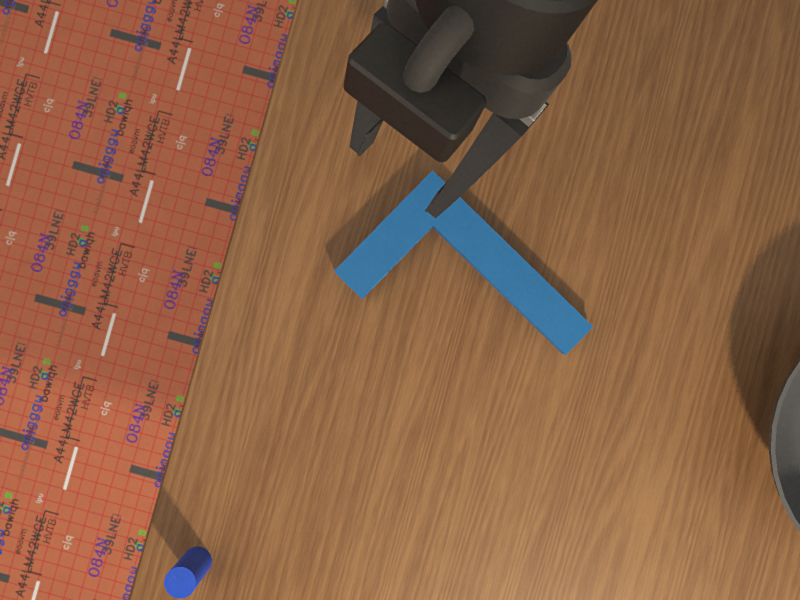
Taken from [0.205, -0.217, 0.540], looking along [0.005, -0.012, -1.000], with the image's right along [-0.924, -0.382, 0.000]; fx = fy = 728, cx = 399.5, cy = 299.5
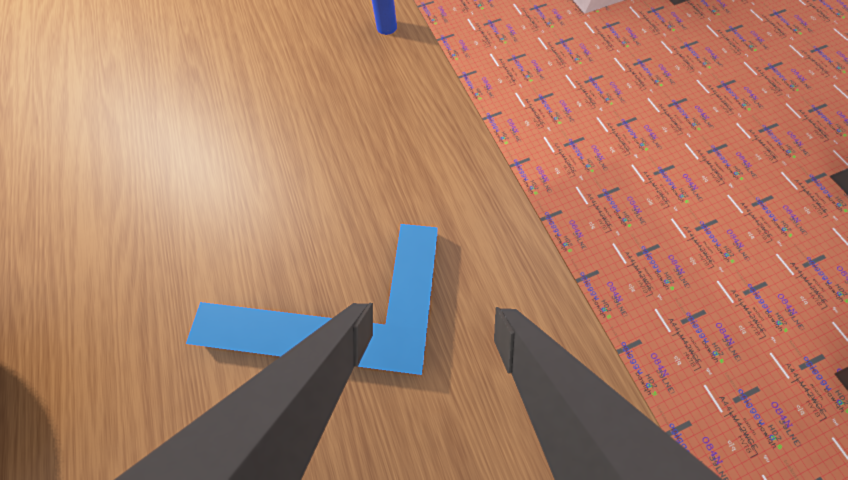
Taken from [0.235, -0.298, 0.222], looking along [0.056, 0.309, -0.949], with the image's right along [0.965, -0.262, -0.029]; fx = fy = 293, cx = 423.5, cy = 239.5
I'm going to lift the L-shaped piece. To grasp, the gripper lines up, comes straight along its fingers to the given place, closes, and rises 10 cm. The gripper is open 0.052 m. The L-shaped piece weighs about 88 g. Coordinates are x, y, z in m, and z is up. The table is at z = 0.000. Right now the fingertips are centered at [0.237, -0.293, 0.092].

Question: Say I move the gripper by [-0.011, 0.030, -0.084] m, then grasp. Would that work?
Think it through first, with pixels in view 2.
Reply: Open fingertips: [371, 288] and [442, 291]
Their height above the table: 0.008 m
Way in: clear.
The fingers overlap it by 0.011 m from their tips.
Width at the pads: 0.028 m
Once gripped, the pads press on it head-on.
Weight: about 88 g
Center of mass: [343, 316]
The pads can hold that.
Answer: Yes.

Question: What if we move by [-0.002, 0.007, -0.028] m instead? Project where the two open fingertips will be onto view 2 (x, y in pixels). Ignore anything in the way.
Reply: [375, 309] and [474, 313]

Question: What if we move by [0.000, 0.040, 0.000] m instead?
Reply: [355, 235] and [465, 238]

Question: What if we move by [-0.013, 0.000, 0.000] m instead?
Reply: [343, 327] and [465, 332]

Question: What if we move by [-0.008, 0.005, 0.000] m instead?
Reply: [352, 312] and [472, 316]
